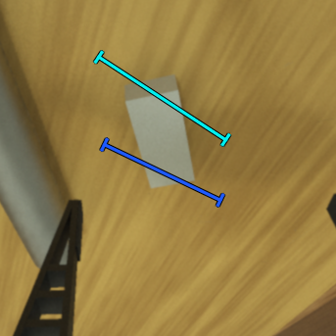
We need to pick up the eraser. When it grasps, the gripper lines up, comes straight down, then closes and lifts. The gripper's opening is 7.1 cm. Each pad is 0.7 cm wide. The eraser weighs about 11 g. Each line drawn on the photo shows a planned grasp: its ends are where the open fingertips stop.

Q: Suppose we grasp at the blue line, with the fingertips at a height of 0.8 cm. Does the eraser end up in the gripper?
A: No
